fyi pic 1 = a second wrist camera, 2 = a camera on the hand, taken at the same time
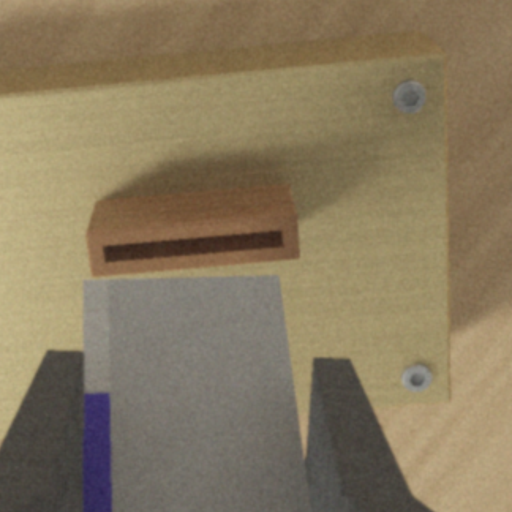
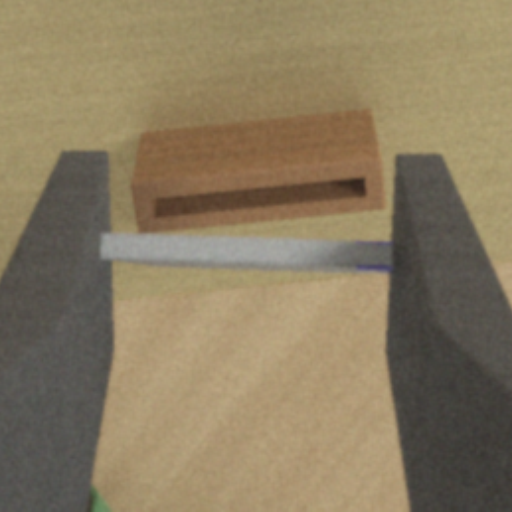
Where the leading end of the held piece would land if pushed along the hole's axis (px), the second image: (270, 200)
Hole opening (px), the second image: (258, 197)

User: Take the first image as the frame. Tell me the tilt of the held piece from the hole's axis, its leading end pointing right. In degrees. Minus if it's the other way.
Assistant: -5

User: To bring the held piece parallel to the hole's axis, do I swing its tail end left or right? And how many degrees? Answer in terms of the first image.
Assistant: Left, 5 degrees
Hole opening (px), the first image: (193, 246)
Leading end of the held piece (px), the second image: (272, 260)

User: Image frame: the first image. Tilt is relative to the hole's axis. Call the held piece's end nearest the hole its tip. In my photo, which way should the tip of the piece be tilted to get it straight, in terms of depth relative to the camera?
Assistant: Away from the camera

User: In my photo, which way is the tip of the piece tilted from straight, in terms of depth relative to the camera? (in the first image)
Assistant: Toward the camera
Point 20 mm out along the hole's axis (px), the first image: (191, 305)

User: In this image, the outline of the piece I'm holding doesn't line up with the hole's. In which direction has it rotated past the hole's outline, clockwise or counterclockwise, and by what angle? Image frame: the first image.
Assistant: Clockwise, 7°.

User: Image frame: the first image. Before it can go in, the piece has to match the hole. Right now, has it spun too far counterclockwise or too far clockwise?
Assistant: clockwise
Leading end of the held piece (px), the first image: (181, 281)
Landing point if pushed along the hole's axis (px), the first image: (183, 244)
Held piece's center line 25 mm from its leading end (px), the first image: (194, 466)
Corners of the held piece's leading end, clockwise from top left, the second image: (158, 246), (387, 253), (387, 274), (157, 266)
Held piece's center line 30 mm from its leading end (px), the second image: (247, 251)

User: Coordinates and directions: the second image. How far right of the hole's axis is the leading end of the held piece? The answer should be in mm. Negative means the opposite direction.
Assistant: 1

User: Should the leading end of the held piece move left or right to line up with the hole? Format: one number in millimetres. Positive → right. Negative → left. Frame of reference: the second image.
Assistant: -1
